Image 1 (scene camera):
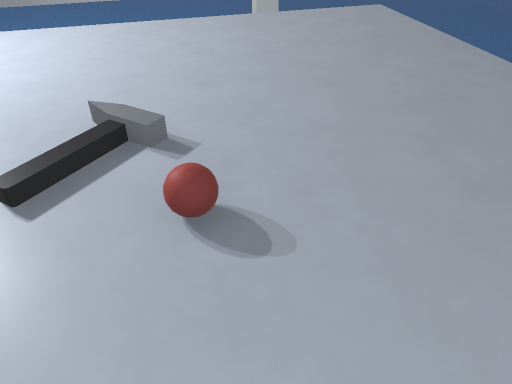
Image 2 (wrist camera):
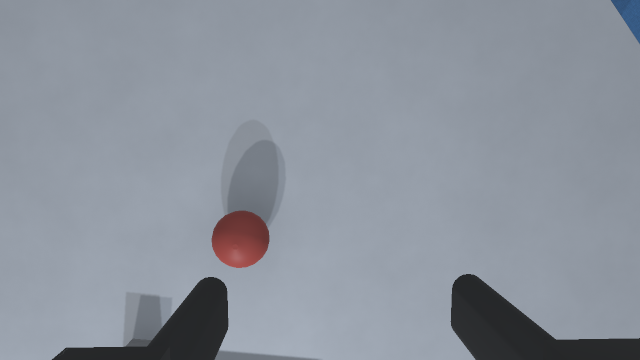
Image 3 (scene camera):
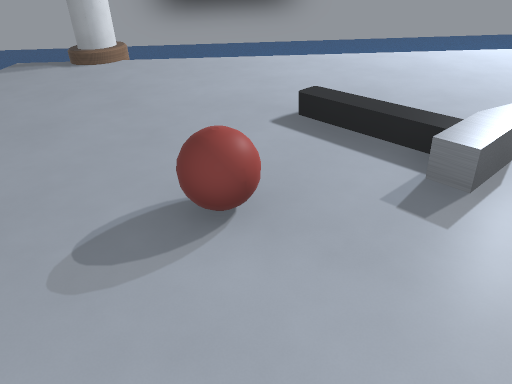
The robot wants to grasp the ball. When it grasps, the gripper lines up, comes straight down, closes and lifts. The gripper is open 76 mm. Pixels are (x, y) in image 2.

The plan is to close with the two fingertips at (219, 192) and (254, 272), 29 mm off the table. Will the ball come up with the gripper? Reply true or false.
true

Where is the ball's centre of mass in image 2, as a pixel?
(241, 238)
